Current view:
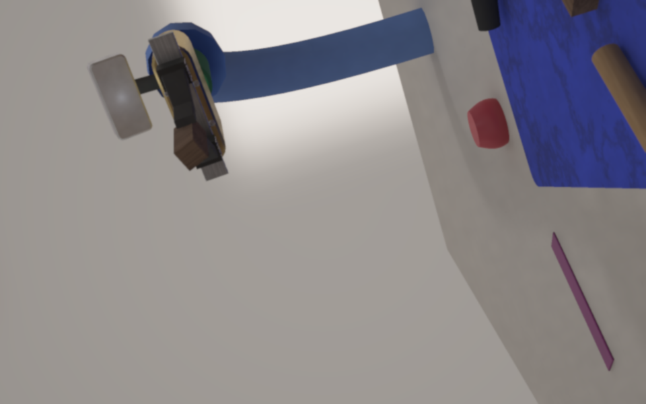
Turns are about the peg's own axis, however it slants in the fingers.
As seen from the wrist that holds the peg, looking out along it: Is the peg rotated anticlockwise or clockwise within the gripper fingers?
clockwise
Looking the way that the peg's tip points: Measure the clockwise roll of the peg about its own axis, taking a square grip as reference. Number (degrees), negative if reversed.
+19
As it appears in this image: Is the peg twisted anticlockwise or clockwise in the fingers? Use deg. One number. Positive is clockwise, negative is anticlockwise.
-19
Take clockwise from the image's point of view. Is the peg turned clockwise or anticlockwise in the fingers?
anticlockwise
